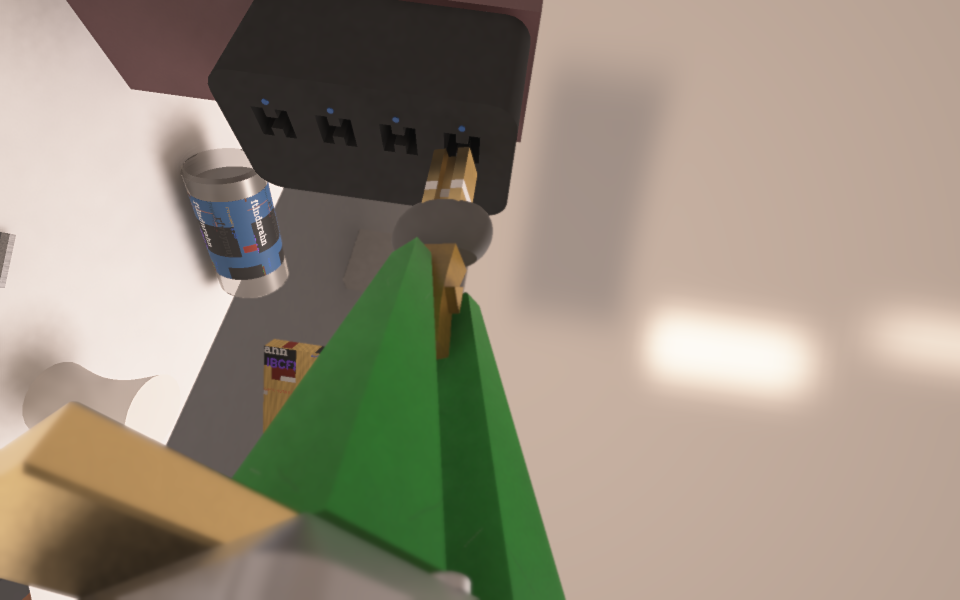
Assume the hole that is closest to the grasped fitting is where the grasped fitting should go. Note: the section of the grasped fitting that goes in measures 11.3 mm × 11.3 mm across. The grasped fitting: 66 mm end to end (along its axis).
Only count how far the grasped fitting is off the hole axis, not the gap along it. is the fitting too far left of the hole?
yes
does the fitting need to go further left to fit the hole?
no
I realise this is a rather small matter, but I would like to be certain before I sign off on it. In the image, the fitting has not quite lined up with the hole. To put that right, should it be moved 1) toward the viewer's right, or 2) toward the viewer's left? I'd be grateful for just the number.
1
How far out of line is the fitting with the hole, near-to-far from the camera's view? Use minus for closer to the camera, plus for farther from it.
-1.7 mm
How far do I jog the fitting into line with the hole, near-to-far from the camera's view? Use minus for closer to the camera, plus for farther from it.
+1.7 mm
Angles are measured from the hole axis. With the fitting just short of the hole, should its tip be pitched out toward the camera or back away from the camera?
Out toward the camera
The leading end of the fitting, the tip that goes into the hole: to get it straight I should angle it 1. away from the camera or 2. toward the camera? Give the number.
2
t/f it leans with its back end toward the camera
true
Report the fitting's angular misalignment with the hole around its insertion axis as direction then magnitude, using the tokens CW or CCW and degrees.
CCW 14.6
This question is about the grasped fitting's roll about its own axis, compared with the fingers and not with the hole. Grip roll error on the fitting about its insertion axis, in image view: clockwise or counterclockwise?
clockwise
